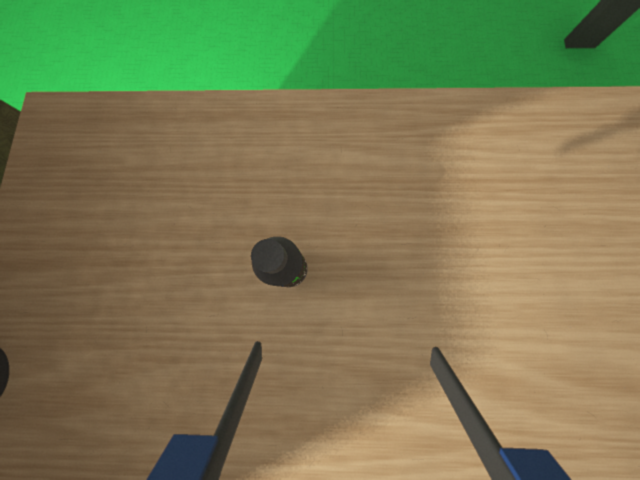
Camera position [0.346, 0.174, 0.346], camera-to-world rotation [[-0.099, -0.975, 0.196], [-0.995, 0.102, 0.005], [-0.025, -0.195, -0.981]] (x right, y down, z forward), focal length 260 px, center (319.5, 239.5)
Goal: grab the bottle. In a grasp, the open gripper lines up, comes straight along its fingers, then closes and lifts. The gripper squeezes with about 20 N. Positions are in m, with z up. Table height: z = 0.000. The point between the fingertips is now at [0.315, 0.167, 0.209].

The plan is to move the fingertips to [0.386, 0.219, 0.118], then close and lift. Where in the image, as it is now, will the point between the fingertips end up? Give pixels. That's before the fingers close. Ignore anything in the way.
[271, 251]

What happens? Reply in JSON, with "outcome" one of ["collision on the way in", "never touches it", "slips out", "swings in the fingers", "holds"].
{"outcome": "holds"}
